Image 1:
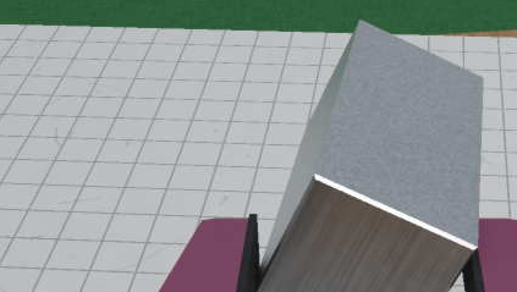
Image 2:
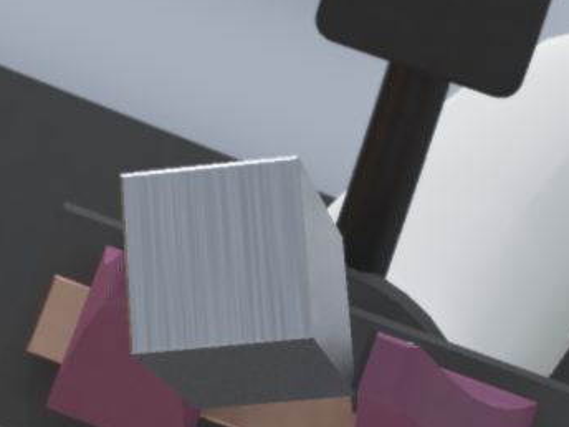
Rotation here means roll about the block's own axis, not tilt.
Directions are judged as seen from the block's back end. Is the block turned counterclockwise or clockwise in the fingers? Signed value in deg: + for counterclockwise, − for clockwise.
-25
